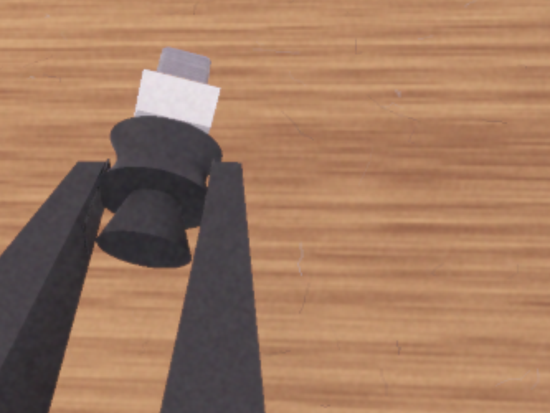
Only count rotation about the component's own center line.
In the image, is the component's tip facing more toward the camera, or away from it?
Away
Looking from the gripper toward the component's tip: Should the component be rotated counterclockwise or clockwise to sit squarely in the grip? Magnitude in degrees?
16.0 deg counterclockwise
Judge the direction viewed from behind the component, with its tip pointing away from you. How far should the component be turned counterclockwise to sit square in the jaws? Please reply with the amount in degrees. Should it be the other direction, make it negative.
16.0
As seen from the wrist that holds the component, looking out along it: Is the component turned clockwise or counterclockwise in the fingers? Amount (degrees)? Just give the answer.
16.0 deg clockwise
